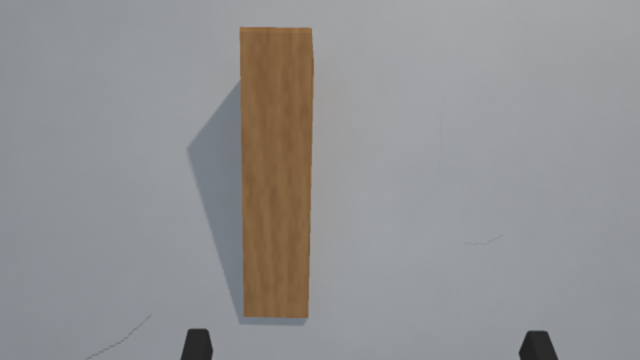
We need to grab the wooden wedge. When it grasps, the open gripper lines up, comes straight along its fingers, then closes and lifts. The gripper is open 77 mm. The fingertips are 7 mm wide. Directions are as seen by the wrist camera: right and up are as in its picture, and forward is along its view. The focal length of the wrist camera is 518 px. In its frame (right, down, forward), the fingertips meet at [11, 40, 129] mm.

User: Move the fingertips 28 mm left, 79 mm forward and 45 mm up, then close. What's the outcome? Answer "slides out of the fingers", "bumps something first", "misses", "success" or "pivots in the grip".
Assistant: success
